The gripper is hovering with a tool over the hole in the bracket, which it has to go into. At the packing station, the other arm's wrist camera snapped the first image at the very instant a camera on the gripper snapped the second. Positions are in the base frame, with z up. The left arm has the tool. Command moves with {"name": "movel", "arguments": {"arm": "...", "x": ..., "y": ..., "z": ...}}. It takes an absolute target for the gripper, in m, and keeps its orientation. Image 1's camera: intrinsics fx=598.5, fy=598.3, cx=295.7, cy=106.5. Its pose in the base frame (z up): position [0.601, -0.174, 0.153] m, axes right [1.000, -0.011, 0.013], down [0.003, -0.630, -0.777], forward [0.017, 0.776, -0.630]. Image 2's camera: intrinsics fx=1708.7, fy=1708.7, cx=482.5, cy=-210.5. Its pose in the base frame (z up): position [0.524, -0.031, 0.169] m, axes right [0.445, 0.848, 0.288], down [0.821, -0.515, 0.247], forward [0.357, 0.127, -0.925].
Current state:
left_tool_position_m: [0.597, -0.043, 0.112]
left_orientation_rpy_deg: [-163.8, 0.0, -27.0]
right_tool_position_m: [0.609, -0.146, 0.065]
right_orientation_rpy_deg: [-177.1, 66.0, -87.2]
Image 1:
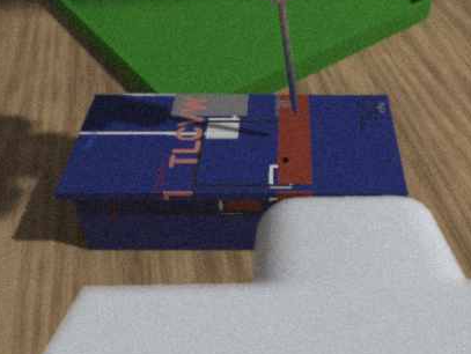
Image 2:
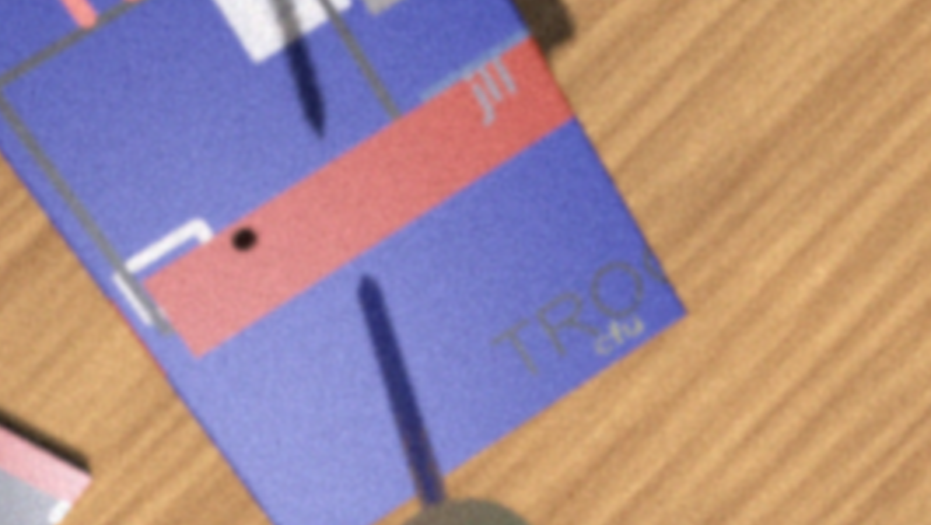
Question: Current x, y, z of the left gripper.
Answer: [0.597, -0.043, 0.112]
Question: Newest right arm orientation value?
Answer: [-177.1, 66.0, -87.2]
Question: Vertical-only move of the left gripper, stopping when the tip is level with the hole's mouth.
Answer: {"name": "movel", "arguments": {"arm": "left", "x": 0.597, "y": -0.043, "z": 0.102}}
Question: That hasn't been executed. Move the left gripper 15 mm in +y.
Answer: {"name": "movel", "arguments": {"arm": "left", "x": 0.597, "y": -0.028, "z": 0.112}}
